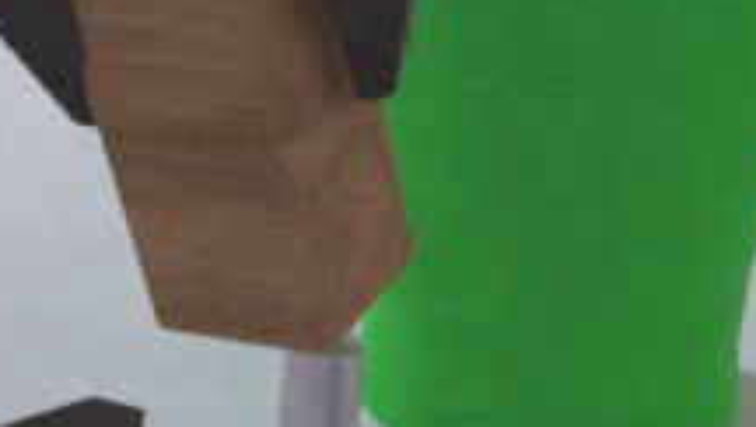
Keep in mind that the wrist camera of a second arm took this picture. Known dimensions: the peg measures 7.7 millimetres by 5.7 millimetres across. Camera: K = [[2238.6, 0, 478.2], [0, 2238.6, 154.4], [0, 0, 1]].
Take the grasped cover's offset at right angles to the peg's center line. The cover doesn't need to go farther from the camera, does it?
Yes, it does.
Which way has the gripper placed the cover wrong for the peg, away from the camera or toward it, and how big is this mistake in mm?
Toward the camera, 3 mm.
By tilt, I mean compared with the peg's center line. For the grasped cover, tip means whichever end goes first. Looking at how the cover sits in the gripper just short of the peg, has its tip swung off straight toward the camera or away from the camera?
Its tip has swung 9.0° away from the camera.
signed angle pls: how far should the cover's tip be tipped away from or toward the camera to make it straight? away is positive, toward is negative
-9.0°
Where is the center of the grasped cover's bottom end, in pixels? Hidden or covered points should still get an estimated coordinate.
(288, 290)
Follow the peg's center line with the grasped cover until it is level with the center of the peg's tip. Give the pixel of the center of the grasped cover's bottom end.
(284, 353)
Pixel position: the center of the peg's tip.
(324, 341)
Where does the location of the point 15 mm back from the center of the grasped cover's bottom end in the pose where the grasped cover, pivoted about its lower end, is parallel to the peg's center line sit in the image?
(297, 135)
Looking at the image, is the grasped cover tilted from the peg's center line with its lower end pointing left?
No
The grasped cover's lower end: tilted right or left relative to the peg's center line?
Right
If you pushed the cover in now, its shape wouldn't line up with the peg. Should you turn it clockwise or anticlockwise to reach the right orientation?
Turn it anticlockwise.
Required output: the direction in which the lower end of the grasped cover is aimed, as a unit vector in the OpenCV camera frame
[0.18, 0.85, 0.50]
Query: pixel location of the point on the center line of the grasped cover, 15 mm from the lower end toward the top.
(250, 149)
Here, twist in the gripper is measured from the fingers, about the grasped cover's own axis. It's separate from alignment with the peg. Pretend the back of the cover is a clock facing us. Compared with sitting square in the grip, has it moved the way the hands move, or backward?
It has moved the way the hands move, 20.5°.
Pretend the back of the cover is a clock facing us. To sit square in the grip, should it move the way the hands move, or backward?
It should move backward, 20.5°.
